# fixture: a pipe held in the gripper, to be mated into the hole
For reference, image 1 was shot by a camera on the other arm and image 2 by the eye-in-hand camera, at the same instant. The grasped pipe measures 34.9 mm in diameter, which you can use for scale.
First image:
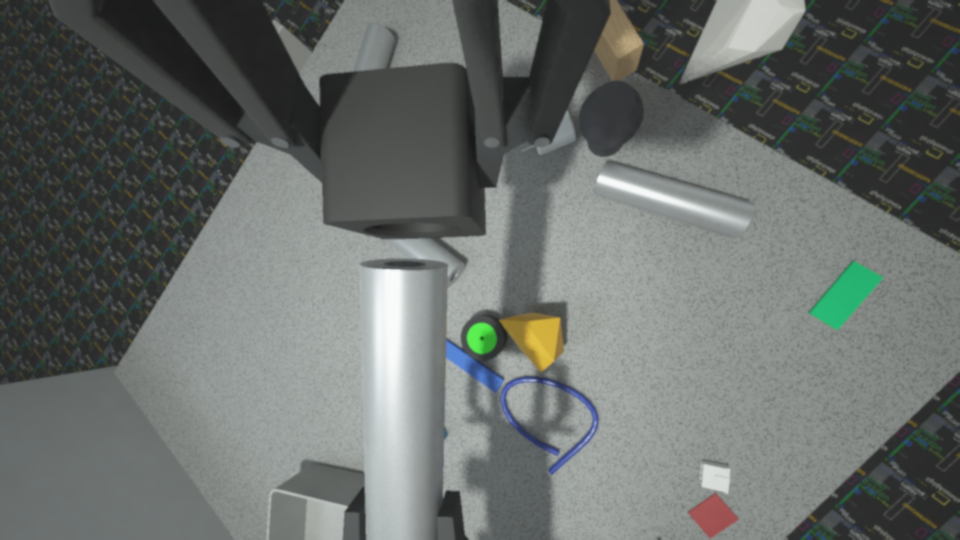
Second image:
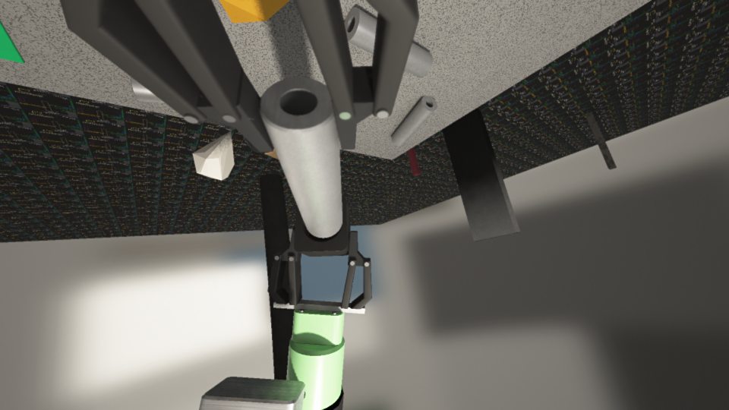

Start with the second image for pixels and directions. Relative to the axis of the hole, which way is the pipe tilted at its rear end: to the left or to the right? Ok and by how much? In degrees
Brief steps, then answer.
Tip at (324, 220)
50 mm back along its center line: (318, 194)
If it were straight, that would be at (312, 204)
The difference has a component of 5.4 px to the right
At about 1.32 px/mm, that's 5.4 / 1.32 = 4.1 mm
Its rear end leans asin(4.1 / 50) = 5° that way, so its tip points to the left
So: Right, 5°
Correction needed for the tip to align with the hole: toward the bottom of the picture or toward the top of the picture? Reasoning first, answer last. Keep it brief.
Tip at (324, 220), hole at (322, 221)
Gap along the axis ≈ 13.5 mm
Pushed straight in, it lands at (326, 223)
Its miss has a component of 1.7 px toward the bottom of the picture
Scale that way ≈ 0.98 px/mm
Offset = 1.7 / 0.98 = 1.7 mm
So: Up
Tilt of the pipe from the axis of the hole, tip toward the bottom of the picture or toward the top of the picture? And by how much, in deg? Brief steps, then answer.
Tip at (324, 220)
50 mm back along its center line: (318, 194)
If it were straight, that would be at (312, 204)
The difference has a component of 10.4 px toward the top of the picture
At about 1.26 px/mm, that's 10.4 / 1.26 = 8.3 mm
Its rear end leans asin(8.3 / 50) = 10° that way, so its tip points toward the bottom of the picture
So: Down, 10°
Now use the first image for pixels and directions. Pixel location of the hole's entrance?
(415, 231)
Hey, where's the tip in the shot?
(405, 263)
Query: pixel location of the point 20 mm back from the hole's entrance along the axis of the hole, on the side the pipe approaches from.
(416, 279)
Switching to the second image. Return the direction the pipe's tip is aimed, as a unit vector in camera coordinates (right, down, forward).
[-0.08, 0.43, 0.90]
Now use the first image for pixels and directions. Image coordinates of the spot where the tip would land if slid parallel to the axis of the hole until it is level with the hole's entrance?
(404, 230)
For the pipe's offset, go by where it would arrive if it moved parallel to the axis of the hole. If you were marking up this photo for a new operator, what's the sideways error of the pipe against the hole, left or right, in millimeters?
Left, 4.5 mm
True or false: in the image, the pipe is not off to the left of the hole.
False
